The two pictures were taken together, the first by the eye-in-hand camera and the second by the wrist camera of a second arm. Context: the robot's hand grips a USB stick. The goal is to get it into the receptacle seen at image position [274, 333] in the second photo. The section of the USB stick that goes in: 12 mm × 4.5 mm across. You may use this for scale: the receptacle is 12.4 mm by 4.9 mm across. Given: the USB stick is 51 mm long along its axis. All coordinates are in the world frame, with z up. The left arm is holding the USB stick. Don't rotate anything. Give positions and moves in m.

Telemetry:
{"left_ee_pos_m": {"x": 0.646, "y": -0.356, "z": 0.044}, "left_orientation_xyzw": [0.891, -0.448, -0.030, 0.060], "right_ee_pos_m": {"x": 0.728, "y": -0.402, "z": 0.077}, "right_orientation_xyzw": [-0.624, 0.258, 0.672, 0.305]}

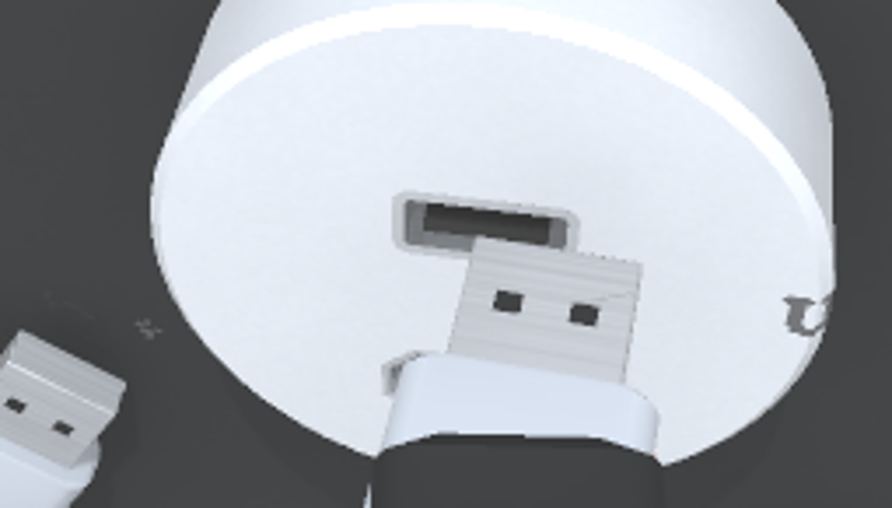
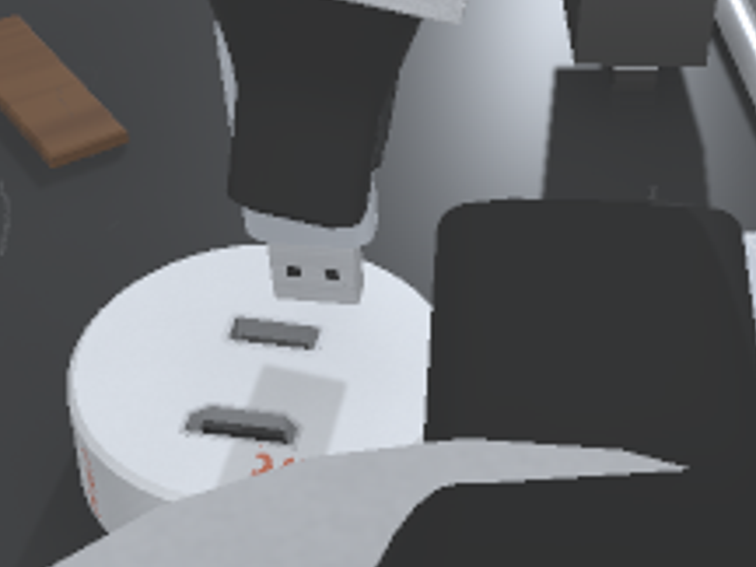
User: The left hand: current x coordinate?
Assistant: 0.646 m
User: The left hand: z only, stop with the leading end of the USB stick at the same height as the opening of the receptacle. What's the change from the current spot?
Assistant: {"x": 0.000, "y": 0.000, "z": -0.006}
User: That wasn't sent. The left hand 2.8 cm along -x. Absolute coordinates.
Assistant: {"x": 0.618, "y": -0.356, "z": 0.044}
